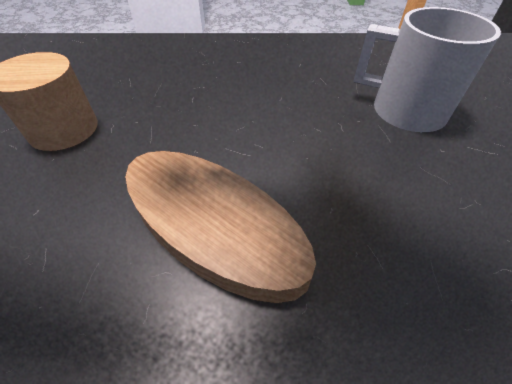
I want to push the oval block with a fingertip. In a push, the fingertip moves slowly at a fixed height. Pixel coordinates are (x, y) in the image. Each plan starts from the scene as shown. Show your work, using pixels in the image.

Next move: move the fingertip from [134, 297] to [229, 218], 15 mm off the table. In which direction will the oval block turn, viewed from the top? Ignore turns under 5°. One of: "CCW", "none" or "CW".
Center of mass: [211, 216]
Looking along the push, its line passes 13 mm right of the center of mass.
Pushing on the right turns it counterclockwise.
Answer: CCW

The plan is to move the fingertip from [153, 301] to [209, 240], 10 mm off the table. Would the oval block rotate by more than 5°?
Center of mass: [211, 216]
Looking along the push, its line passes 12 mm right of the center of mass.
Pushing on the right turns it counterclockwise.
Answer: Yes.

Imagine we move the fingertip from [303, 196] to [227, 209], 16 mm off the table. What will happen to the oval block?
Center of mass: [211, 216]
The line of the push goes through the center of mass.
That leaves almost no lever to turn it.
Answer: It slides along with almost no turn.
